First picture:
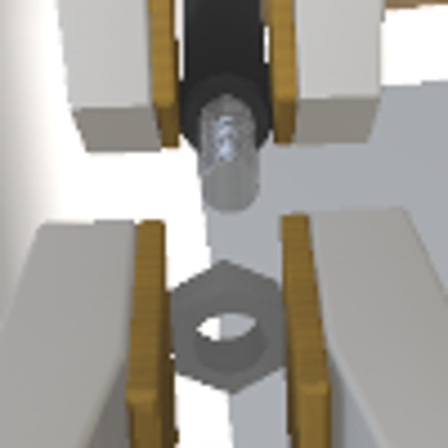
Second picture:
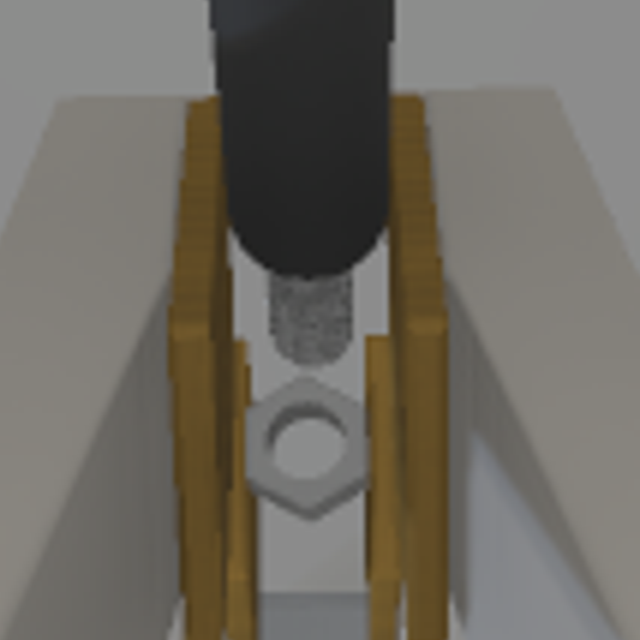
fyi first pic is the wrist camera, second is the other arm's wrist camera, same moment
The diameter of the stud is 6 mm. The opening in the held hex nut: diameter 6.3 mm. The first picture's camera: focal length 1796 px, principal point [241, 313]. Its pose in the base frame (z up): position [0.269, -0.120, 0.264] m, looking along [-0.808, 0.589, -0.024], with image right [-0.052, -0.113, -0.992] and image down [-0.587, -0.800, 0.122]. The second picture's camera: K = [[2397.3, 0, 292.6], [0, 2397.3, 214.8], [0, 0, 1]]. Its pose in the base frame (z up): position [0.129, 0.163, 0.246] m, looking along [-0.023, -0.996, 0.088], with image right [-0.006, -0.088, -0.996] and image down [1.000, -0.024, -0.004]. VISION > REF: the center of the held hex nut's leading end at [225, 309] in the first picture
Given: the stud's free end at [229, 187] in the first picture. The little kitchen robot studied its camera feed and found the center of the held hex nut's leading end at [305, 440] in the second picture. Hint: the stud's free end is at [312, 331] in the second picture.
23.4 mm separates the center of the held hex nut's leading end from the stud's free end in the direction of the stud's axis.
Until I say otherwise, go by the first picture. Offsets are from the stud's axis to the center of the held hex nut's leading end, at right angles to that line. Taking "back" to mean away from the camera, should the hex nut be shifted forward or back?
forward
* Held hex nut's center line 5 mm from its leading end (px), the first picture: [229, 343]
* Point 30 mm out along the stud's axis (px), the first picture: [235, 329]
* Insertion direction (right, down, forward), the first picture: [-0.02, -0.46, 0.89]
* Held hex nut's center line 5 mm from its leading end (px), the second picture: [309, 456]
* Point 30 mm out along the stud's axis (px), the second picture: [317, 487]
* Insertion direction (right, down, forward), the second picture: [-0.02, -0.47, -0.88]
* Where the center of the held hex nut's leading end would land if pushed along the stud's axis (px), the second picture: [300, 312]
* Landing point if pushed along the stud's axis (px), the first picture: [221, 201]
